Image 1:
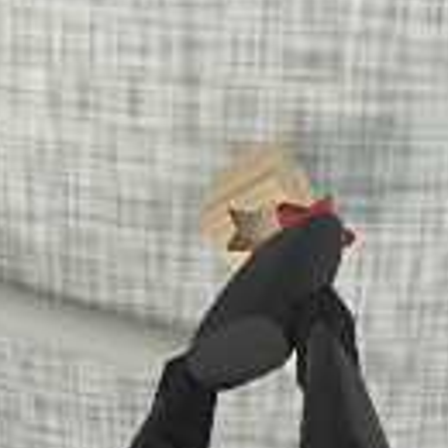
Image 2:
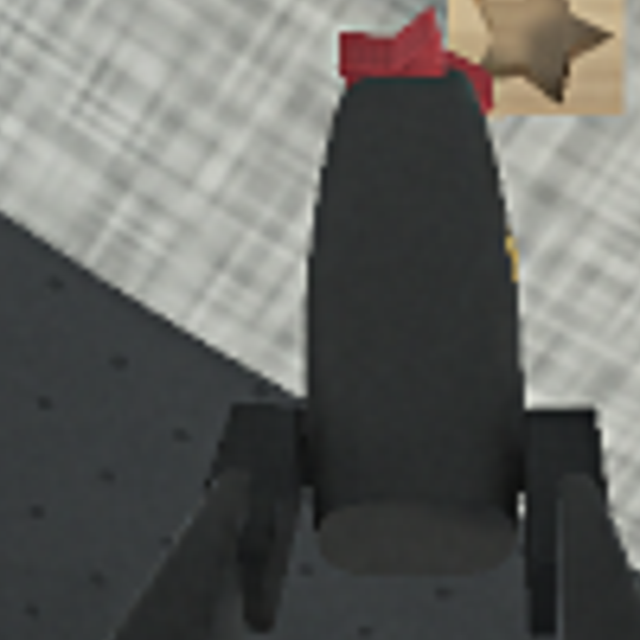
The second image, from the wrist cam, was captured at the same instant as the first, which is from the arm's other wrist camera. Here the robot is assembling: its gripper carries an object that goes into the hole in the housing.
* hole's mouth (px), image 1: (258, 232)
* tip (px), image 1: (314, 228)
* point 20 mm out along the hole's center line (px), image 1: (254, 264)
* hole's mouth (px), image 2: (535, 37)
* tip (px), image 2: (408, 70)
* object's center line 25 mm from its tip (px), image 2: (409, 177)
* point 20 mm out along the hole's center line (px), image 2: (540, 80)
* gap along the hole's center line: 16 mm
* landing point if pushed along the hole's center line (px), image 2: (415, 36)
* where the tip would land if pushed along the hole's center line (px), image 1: (313, 205)
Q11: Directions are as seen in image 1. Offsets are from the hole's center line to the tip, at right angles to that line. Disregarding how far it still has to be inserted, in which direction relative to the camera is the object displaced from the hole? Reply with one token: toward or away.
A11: toward
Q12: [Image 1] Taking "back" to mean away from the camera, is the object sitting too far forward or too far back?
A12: too far forward
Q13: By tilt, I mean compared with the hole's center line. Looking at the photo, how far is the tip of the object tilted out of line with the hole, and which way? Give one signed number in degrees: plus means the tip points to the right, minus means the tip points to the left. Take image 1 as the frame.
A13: 9°
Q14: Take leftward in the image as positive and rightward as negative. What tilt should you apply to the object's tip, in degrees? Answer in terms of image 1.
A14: 9°
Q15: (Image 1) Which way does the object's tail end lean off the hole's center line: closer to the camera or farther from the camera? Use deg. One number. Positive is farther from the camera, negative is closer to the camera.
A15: -9
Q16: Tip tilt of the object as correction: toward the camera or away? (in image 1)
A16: As correction, the tip should be tilted 9° toward the camera.
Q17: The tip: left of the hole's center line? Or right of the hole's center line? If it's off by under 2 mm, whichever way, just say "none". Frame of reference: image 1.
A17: right
